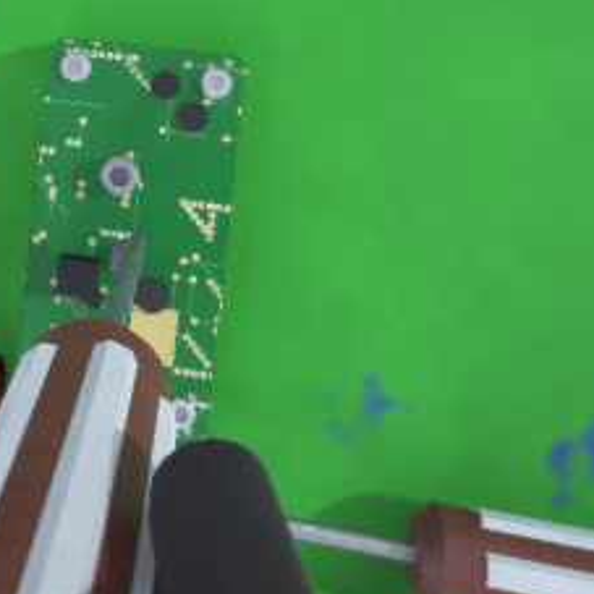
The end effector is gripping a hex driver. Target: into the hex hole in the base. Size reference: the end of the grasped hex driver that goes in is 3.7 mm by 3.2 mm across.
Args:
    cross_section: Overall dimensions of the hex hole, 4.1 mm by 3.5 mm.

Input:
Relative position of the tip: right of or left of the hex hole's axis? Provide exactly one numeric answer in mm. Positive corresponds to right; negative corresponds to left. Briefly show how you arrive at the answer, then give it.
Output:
Tip at (136, 241), hex hole at (119, 176)
Gap along the axis ≈ 9.5 mm
Pushed straight in, it lands at (139, 231)
Its miss has a component of 19.8 px right
Scale that way ≈ 5.39 px/mm
Offset = 19.8 / 5.39 = 3.7 mm
So: 3.7
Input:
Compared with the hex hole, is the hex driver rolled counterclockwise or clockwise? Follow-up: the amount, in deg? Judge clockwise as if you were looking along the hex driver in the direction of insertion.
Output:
Hard to tell from this view: probably between 15° clockwise and 17° counterclockwise. I'd look again from closer, or from another side.
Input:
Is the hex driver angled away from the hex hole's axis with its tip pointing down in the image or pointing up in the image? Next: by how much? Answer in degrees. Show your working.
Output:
Tip at (136, 241)
50 mm back along its center line: (99, 371)
If it were straight, that would be at (116, 312)
The difference has a component of 61.4 px down in the image
At about 7.86 px/mm, that's 61.4 / 7.86 = 7.8 mm
Its tail end leans asin(7.8 / 50) = 9° that way, so its tip points up in the image
So: 9° up
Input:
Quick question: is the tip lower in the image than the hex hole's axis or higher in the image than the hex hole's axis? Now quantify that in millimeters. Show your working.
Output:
Tip at (136, 241), hex hole at (119, 176)
Gap along the axis ≈ 9.5 mm
Pushed straight in, it lands at (139, 231)
Its miss has a component of 54.5 px down in the image
Scale that way ≈ 5.38 px/mm
Offset = 54.5 / 5.38 = 10.1 mm
So: 10.1 mm lower
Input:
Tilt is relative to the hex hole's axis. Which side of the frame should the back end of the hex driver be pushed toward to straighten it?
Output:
Right
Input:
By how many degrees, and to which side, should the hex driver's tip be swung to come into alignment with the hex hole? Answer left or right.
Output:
3 degrees, left
